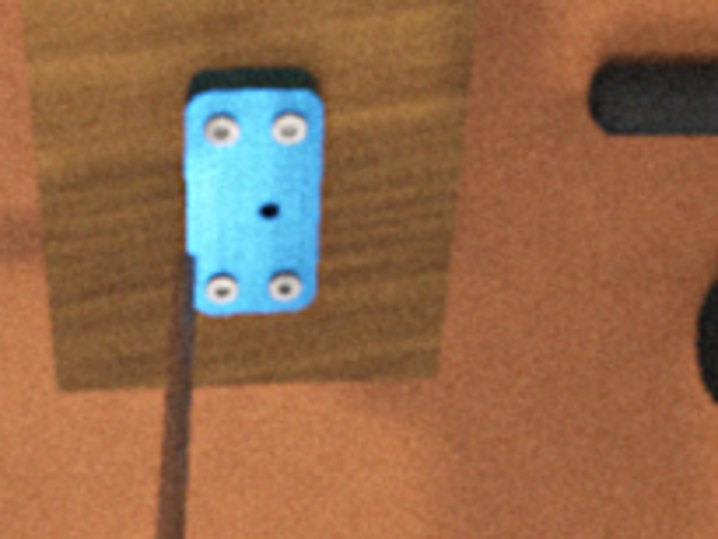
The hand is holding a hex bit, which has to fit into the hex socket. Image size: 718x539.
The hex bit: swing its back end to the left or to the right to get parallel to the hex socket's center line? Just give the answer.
right
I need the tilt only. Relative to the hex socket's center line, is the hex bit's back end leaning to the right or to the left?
left
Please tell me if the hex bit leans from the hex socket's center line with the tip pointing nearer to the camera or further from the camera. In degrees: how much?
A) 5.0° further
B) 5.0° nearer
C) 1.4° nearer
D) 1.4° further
A
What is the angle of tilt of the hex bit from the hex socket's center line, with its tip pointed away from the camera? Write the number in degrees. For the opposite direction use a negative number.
5.0
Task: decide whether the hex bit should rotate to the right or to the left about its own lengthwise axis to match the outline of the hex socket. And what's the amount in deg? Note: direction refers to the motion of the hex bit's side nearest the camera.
Can't tell exactly from this view: somewhere between 37.0° left and 6.0° right. I'd look again from closer, or from another side.
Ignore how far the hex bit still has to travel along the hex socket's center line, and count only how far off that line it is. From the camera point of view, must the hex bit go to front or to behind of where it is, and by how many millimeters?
To behind, 3.0 mm
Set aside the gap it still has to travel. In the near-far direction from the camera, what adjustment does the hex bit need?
Move it farther from the camera.
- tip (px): (186, 259)
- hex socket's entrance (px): (269, 210)
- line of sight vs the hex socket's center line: 38.9°
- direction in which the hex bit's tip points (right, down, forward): [0.00, -0.42, 0.91]
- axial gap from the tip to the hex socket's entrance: 12.2 mm
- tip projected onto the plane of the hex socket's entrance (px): (184, 201)
